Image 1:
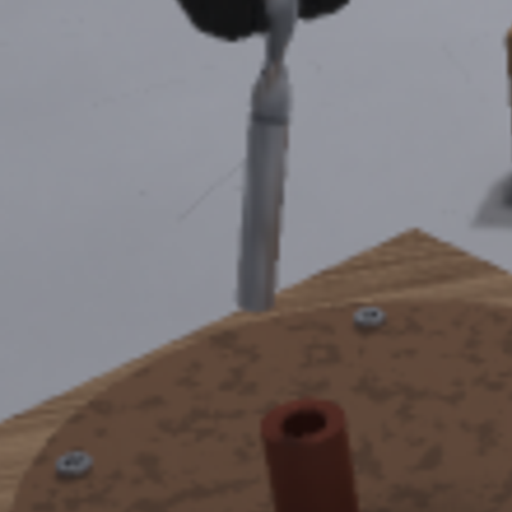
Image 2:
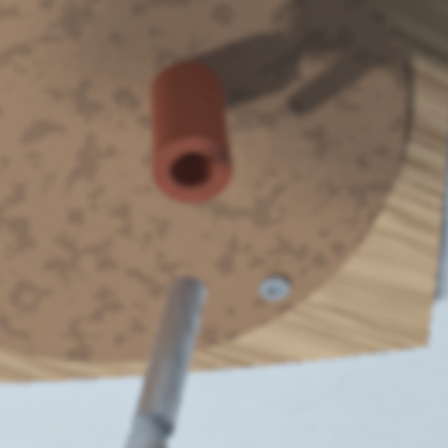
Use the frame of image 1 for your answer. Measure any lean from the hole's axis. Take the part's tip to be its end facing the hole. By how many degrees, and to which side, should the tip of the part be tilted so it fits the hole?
12° to the right
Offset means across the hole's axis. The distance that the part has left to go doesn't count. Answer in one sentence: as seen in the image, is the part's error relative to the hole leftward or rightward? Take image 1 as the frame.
Its error is leftward.
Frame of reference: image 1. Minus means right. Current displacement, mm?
3.7 mm
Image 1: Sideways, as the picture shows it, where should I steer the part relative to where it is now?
Further right
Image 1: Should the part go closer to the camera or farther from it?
Closer
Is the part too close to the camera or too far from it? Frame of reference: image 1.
Too far
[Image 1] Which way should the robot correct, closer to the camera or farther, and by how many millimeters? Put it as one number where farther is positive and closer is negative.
-9.7 mm
